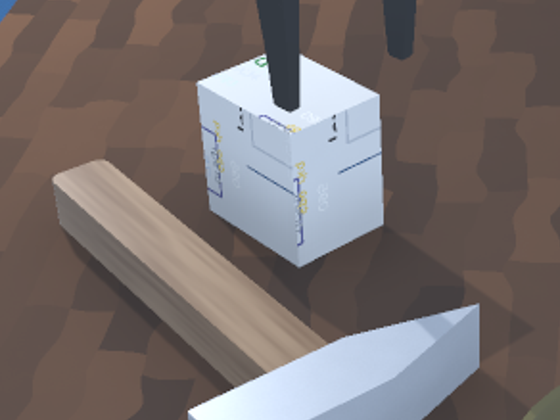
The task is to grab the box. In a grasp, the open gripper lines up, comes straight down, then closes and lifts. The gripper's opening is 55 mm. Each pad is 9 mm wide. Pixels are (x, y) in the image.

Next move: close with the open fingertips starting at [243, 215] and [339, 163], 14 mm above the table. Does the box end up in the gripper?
Yes.
